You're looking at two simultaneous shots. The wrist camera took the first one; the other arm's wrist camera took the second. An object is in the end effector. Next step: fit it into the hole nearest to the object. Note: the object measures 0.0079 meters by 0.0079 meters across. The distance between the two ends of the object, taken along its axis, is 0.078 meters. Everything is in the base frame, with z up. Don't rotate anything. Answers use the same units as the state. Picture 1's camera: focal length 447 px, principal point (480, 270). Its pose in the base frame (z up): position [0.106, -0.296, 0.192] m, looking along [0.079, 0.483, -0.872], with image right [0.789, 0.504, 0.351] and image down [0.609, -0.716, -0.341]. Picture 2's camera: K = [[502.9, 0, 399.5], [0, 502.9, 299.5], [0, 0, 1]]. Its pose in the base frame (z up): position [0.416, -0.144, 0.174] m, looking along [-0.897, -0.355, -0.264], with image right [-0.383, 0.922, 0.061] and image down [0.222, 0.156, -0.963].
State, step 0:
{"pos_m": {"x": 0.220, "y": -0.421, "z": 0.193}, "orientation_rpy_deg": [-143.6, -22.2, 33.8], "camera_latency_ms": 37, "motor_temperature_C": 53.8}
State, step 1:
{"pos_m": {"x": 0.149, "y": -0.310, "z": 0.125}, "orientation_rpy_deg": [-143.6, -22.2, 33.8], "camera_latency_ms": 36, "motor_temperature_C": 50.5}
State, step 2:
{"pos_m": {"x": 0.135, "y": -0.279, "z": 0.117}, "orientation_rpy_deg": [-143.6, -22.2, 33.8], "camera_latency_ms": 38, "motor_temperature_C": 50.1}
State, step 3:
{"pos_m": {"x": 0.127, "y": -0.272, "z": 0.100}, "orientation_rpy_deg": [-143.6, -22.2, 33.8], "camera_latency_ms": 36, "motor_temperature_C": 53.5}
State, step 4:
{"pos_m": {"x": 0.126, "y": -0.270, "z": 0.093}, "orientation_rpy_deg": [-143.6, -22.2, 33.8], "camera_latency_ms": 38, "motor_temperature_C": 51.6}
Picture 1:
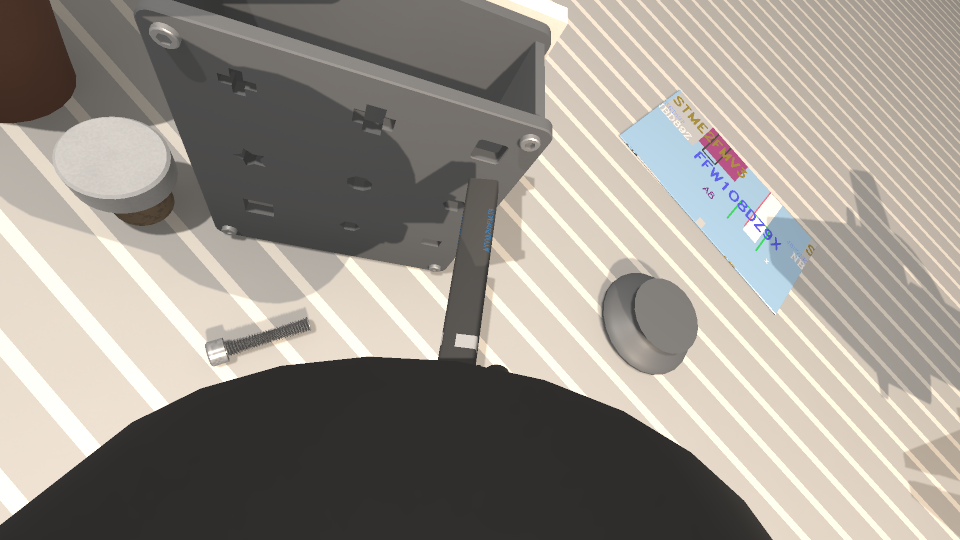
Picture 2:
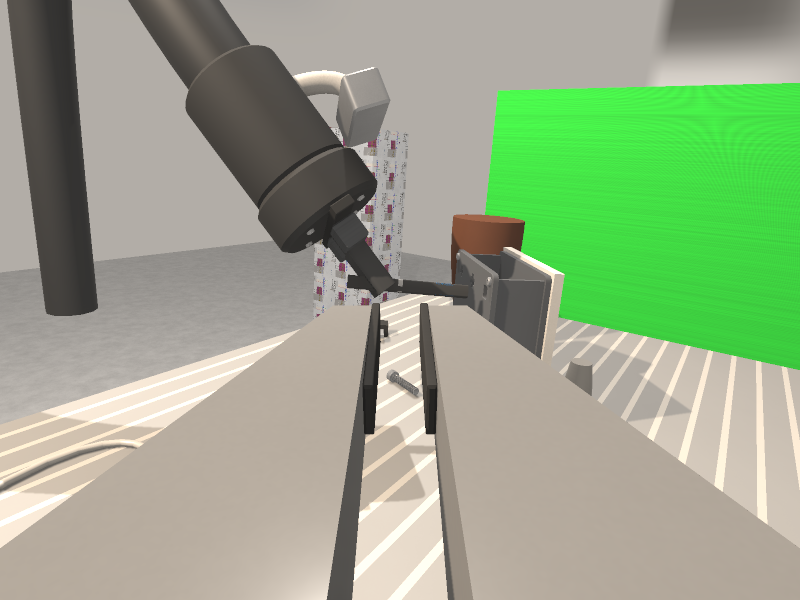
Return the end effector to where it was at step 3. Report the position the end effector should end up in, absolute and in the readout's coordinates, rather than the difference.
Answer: {"x": 0.127, "y": -0.272, "z": 0.100}
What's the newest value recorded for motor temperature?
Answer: 51.6 C
